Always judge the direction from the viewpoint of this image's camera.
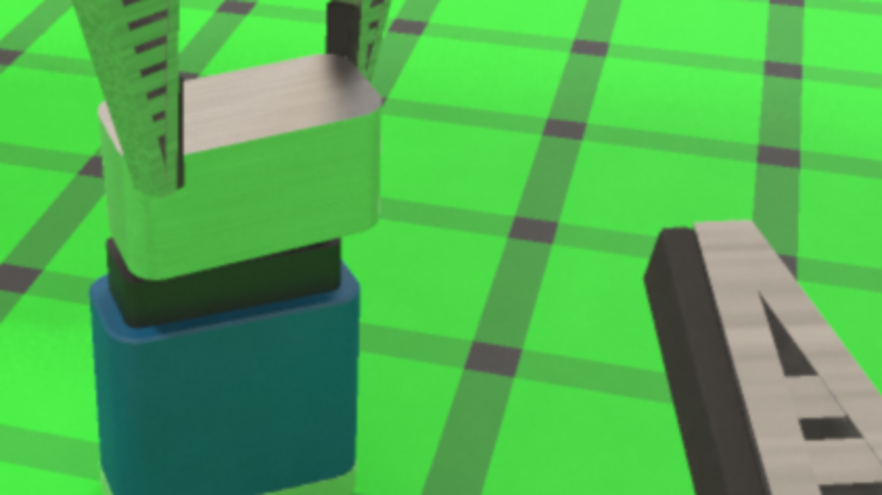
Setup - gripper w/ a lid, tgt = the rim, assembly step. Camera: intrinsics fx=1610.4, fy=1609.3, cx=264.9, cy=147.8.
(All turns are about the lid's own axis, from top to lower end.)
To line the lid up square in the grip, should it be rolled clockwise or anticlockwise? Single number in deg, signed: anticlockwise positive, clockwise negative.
31
